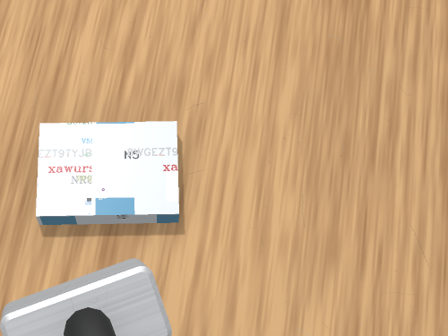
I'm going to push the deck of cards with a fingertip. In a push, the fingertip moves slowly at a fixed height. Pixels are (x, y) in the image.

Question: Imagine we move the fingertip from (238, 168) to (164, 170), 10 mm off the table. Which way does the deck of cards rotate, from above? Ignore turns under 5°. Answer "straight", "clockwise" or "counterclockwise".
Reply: straight
